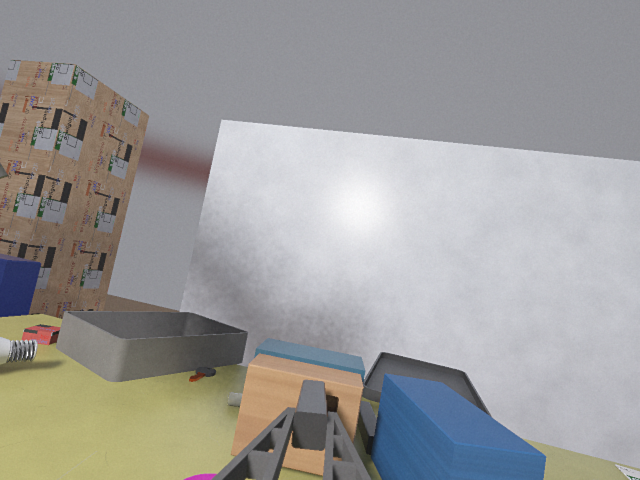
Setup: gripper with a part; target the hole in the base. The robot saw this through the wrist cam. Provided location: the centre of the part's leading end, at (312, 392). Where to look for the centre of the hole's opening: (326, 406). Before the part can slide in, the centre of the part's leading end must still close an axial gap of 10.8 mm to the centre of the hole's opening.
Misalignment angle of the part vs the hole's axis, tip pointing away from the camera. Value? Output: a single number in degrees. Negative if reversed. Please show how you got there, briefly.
Tip at (312, 392)
50 mm back along its center line: (310, 416)
If it were straight, that would be at (304, 429)
The difference has a component of 14.0 px towards the camera
At about 2.42 px/mm, that's 14.0 / 2.42 = 5.8 mm
Its back end leans asin(5.8 / 50) = 7° that way, so its tip points away from the camera
Final answer: 7
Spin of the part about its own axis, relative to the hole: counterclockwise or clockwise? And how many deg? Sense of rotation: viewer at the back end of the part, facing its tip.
Counterclockwise, 5°
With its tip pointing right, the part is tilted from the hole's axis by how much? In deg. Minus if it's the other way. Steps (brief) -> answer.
Tip at (312, 392)
50 mm back along its center line: (310, 416)
If it were straight, that would be at (304, 429)
The difference has a component of 4.0 px right
At about 2.33 px/mm, that's 4.0 / 2.33 = 1.7 mm
Its back end leans asin(1.7 / 50) = 2° that way, so its tip points left
Final answer: -2
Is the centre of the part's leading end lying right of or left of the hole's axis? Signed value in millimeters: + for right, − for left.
-8.9
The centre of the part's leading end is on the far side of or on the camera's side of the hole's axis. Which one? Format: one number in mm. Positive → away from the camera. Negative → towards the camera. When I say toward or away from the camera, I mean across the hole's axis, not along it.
-10.0
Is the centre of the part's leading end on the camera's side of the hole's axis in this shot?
Yes
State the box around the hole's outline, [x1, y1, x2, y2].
[313, 392, 339, 420]
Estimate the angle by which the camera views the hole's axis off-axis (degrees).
19°
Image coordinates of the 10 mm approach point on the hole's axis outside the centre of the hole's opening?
(325, 412)
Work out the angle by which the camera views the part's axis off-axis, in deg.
11°
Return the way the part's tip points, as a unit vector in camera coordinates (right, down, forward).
[0.00, 0.21, 0.98]
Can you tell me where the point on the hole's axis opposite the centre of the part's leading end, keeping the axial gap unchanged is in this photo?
(325, 413)
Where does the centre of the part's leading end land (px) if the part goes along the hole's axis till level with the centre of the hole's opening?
(314, 386)
